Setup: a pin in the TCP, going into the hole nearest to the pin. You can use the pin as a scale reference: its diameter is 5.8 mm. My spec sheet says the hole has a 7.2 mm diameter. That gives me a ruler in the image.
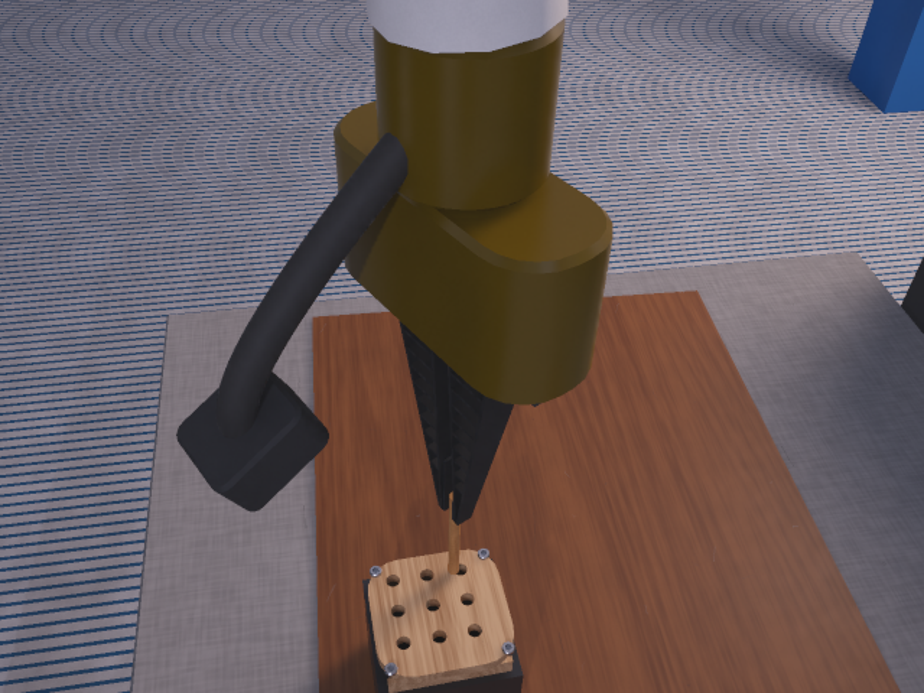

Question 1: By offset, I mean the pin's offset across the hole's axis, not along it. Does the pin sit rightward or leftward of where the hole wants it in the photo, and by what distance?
Leftward, 3.7 mm
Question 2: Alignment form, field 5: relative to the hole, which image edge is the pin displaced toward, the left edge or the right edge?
Left edge
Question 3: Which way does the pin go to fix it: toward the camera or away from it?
Away from the camera, 1.5 mm.
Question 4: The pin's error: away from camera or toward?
Toward the camera.
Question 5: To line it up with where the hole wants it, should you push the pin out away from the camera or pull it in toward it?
Push out
